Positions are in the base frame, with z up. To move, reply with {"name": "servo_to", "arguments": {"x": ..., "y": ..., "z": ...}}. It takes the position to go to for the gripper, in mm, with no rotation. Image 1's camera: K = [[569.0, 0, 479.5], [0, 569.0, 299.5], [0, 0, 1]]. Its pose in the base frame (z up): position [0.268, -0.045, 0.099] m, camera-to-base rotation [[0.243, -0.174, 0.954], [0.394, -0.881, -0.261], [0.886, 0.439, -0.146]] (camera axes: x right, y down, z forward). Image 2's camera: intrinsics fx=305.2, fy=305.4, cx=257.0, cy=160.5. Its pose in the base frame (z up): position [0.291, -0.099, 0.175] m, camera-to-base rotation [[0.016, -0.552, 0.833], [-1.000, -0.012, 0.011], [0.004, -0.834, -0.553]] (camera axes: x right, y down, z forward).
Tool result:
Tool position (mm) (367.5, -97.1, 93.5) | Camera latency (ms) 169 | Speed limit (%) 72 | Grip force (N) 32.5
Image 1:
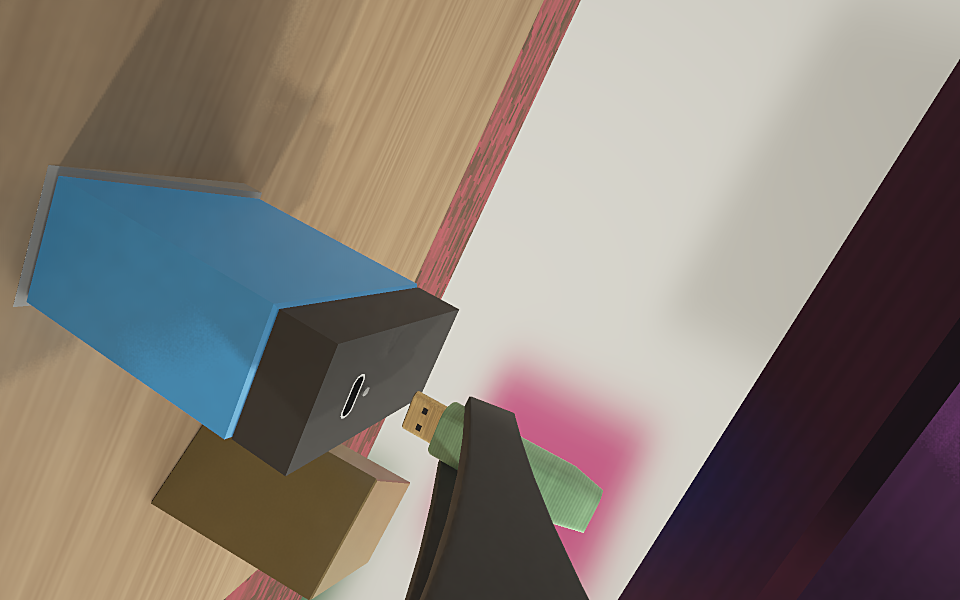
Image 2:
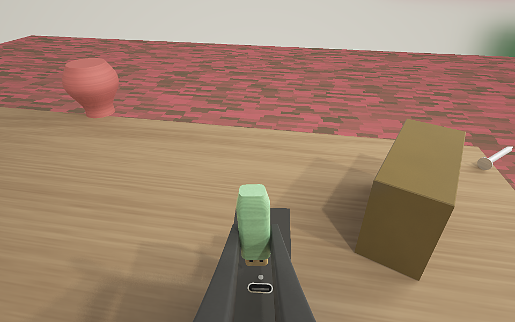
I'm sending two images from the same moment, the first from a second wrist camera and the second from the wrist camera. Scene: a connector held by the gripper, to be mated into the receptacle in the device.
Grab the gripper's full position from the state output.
(367.5, -97.1, 93.5)

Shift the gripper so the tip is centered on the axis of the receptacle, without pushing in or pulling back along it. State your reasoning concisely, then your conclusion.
Now at (367.5, -97.1, 93.5)
Move by (-4.5, -1.4, -0.5)
x: 367.5 - 4.5 = 363.0
y: -97.1 - 1.4 = -98.5
z: 93.5 - 0.5 = 93.0
So: {"name": "servo_to", "arguments": {"x": 363.0, "y": -98.5, "z": 93.0}}

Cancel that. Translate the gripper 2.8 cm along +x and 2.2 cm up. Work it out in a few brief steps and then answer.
Now at (367.5, -97.1, 93.5)
Move by (28.0, 0.0, 22.0)
x: 367.5 + 28.0 = 395.5
y: -97.1 + 0.0 = -97.1
z: 93.5 + 22.0 = 115.5
So: {"name": "servo_to", "arguments": {"x": 395.5, "y": -97.1, "z": 115.5}}
